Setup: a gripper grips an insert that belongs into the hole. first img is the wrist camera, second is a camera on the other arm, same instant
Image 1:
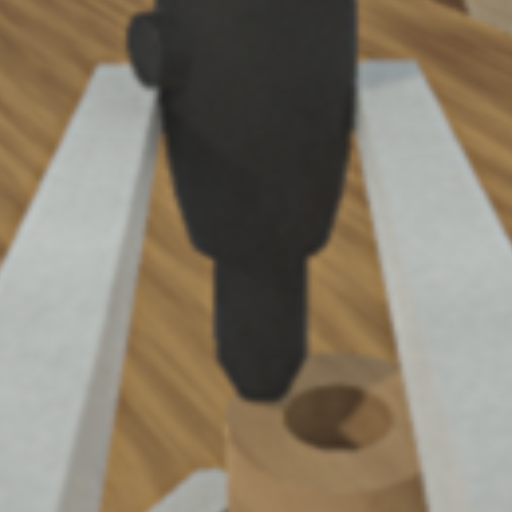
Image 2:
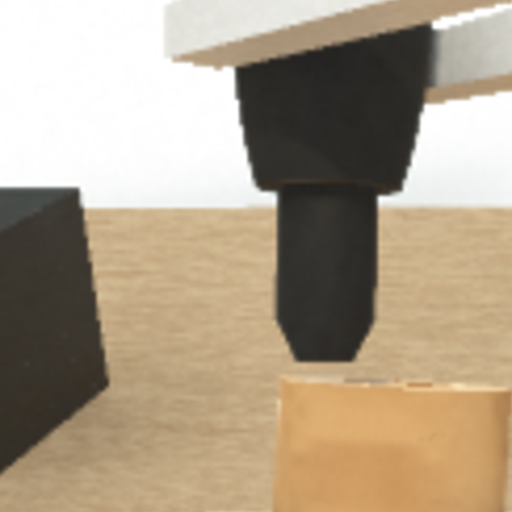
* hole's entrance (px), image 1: (338,416)
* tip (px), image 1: (262,389)
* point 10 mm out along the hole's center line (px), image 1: (337,323)
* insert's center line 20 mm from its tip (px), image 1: (258,197)
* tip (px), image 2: (324,361)
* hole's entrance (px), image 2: (395,383)
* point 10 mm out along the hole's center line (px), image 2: (400,278)
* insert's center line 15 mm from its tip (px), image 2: (328,201)
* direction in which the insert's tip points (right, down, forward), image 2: [-0.02, 1.00, -0.06]
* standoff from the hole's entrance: 1.8 mm
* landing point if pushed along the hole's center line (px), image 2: (323,381)
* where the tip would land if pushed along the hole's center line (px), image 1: (262,405)

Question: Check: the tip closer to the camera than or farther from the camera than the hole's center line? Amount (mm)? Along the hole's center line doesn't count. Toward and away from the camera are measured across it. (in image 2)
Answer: 3.5 mm closer

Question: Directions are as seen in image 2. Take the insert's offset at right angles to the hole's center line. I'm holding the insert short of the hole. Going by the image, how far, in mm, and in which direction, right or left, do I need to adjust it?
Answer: 6.7 mm, right

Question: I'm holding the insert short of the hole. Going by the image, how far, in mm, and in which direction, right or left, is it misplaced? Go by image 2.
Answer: 6.7 mm, left

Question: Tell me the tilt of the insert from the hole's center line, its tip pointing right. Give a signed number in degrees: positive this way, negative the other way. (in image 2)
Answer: 2

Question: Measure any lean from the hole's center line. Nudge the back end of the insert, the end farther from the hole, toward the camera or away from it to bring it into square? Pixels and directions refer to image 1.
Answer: Toward the camera
